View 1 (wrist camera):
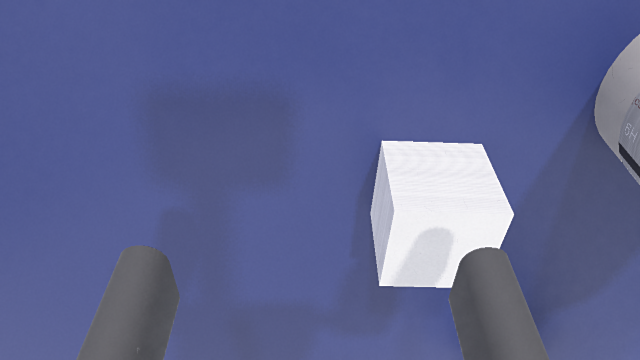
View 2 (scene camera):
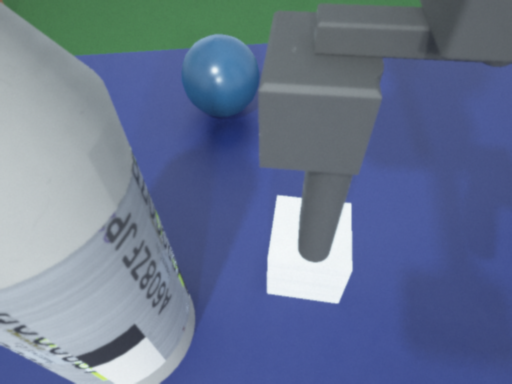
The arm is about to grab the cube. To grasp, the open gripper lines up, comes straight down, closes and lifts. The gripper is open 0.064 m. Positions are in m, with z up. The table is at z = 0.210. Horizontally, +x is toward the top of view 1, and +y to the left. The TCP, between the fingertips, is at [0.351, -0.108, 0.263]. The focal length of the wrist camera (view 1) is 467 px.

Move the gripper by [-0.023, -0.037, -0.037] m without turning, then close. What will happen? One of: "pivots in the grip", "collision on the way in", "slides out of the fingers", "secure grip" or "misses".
secure grip
